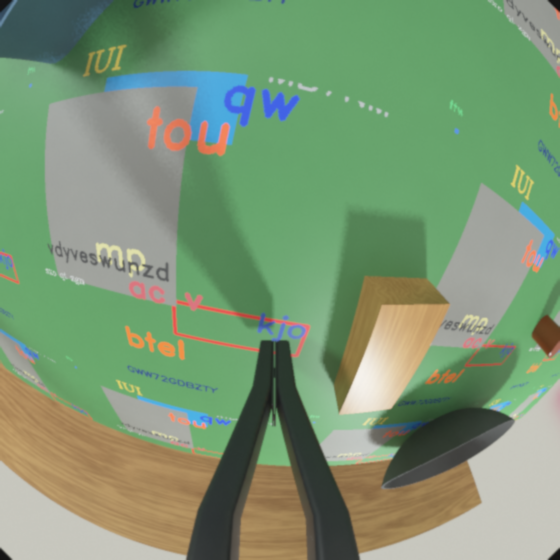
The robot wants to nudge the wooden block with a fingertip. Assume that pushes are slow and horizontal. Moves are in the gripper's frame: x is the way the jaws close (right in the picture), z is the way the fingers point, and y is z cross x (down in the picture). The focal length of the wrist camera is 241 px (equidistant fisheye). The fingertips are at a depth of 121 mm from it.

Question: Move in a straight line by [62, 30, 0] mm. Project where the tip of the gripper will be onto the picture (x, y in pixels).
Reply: [371, 382]

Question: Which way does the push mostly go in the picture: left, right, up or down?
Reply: right

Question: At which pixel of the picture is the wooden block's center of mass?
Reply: [382, 355]

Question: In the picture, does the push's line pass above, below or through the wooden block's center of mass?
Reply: Below it

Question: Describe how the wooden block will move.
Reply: It slides, and turns counterclockwise by about 30° (seen from above).

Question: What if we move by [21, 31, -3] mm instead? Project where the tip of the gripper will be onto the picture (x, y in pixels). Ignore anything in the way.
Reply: [308, 391]

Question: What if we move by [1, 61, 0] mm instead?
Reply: [275, 411]
